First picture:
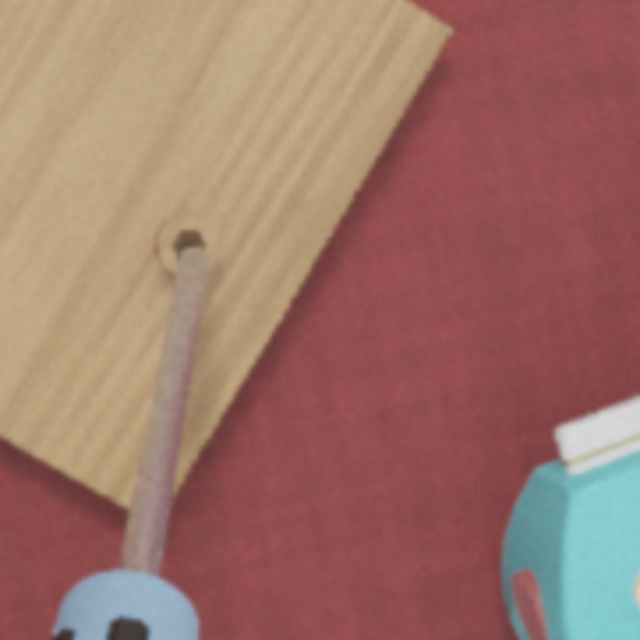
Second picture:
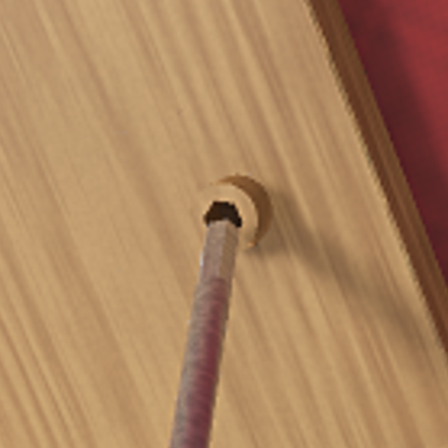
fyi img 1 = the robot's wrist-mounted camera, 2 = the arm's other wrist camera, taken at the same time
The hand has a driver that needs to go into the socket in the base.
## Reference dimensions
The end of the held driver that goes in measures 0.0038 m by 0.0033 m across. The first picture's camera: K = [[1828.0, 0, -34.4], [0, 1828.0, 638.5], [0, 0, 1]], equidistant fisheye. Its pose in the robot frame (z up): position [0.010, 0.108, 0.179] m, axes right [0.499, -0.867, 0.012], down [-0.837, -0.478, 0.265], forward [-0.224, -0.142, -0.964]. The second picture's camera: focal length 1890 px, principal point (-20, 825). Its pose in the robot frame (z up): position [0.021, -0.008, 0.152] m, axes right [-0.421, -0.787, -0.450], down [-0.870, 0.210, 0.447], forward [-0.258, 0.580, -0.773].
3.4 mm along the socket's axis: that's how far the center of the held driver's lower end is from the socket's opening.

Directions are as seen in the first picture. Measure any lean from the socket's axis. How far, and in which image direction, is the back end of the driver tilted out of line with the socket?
11° to the left

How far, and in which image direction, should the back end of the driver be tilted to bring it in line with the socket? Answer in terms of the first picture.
11° to the right

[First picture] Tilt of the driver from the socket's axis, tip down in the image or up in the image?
up

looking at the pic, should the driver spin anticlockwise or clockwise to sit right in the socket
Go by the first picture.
clockwise

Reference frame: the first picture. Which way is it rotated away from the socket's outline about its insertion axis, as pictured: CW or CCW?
CCW

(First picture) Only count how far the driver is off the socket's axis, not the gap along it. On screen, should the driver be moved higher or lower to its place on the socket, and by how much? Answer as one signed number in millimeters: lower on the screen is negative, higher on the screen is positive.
+1.3 mm
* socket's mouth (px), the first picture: (189, 246)
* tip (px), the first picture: (194, 258)
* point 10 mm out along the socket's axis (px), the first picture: (200, 251)
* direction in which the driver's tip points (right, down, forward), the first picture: [0.19, -0.64, 0.74]
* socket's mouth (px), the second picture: (222, 220)
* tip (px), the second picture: (222, 232)
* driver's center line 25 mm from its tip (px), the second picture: (198, 386)
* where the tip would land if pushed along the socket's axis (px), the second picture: (233, 226)
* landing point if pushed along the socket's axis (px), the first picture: (191, 256)

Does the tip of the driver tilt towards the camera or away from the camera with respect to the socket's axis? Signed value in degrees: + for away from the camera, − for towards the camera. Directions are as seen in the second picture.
0
